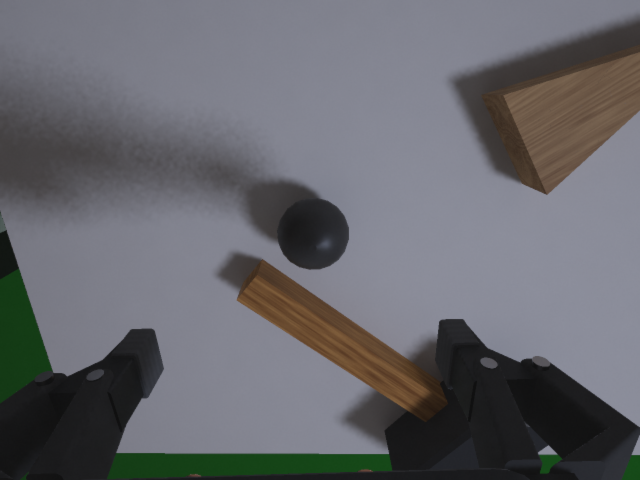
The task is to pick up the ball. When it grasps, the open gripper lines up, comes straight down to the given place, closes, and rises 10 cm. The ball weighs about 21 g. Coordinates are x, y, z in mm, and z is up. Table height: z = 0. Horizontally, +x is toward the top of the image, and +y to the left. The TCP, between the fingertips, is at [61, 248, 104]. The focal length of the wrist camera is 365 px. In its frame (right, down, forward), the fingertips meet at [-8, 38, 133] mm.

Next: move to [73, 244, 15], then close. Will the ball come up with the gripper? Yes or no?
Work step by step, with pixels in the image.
Open fingertips: [224, 233] and [398, 227]
Their height above the table: 15 mm
Way in: clear.
The fingers overlap it by 25 mm from their tips.
Width at the pads: 39 mm
Once gripped, the pads press on it head-on.
Weight: about 21 g
Center of mass: [313, 234], 1 mm horizontally from the middle of where it's gripped
The pads can hold that.
Answer: Yes
